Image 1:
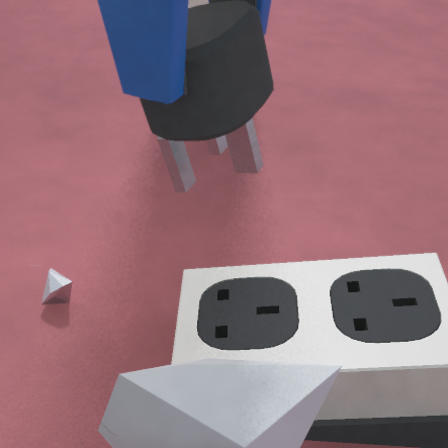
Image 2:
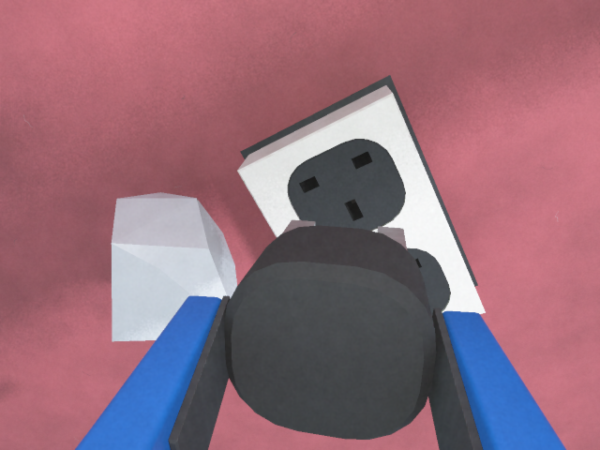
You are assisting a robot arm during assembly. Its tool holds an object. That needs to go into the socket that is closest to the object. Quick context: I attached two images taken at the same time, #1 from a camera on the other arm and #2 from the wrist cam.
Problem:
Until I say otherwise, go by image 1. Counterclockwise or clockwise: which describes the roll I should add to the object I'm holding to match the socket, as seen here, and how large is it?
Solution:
Counterclockwise, 28°.

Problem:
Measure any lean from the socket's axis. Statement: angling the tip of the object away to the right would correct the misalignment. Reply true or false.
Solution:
false

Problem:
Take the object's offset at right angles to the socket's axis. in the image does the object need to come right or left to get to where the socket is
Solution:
right

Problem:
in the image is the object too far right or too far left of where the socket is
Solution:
too far left
